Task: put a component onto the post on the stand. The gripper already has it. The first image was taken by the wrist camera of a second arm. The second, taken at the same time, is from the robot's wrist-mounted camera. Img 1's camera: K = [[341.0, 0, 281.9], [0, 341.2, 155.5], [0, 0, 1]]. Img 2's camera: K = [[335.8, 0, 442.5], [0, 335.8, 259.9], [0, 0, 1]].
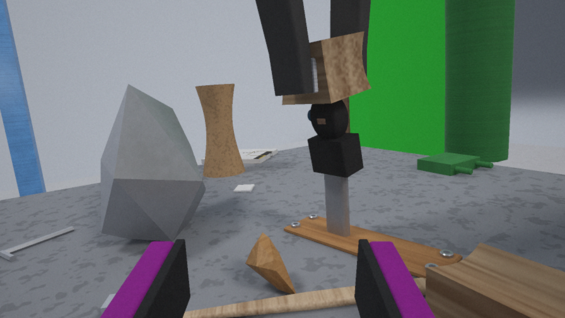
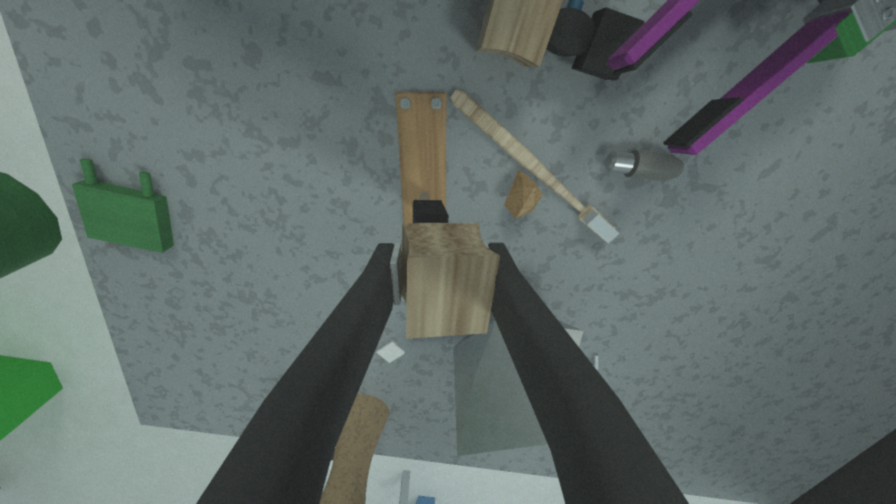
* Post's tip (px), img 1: (335, 174)
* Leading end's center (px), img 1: (337, 169)
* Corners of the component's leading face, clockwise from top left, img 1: (312, 172), (329, 162), (364, 167), (347, 178)
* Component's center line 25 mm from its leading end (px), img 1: (330, 126)
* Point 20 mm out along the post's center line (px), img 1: (334, 140)
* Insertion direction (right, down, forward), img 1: [0.07, 0.98, 0.19]
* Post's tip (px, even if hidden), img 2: (422, 225)
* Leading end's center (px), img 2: (426, 221)
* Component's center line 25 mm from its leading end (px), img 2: (433, 243)
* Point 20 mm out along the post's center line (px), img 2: (420, 241)
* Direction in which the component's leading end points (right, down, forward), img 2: [-0.17, -0.50, 0.85]
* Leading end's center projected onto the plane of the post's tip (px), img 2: (426, 219)
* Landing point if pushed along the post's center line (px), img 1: (338, 176)
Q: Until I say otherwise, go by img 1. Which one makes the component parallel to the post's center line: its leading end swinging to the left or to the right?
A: Left
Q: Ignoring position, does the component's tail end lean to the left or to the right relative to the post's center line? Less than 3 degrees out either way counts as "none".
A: Left
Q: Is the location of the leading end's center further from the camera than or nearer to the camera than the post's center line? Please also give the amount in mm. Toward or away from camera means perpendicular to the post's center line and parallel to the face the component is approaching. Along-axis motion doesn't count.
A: Nearer, 4 mm
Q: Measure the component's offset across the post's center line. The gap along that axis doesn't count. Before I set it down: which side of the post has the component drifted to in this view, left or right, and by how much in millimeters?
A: Right, 1 millimeter
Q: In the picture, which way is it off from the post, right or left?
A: right
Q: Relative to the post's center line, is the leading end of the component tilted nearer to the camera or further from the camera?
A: Further
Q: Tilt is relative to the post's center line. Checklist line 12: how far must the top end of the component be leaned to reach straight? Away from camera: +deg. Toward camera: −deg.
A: 7°
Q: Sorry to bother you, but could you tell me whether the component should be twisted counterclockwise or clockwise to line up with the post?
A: Counterclockwise
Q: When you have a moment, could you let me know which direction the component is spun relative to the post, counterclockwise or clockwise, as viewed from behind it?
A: Clockwise
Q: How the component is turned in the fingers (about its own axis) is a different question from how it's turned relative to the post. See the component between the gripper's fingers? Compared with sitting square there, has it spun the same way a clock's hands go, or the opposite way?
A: It has spun the same way as a clock's hands, by 4°.
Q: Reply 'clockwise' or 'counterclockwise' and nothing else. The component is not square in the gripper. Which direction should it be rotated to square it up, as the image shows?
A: counterclockwise
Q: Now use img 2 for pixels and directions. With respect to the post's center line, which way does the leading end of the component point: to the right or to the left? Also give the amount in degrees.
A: Left, 10 degrees
